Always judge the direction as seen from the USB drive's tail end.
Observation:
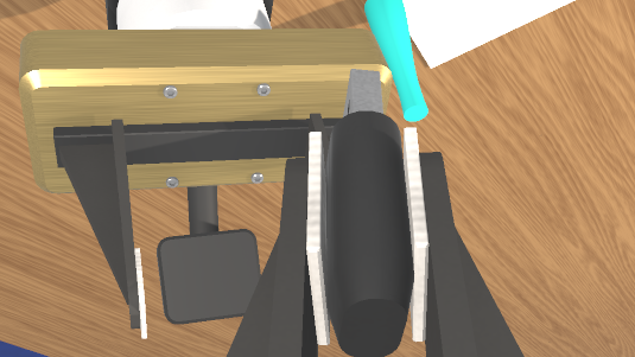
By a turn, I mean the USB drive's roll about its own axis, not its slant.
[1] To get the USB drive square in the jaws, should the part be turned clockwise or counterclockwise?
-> Counterclockwise
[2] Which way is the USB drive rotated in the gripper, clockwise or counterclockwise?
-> Clockwise
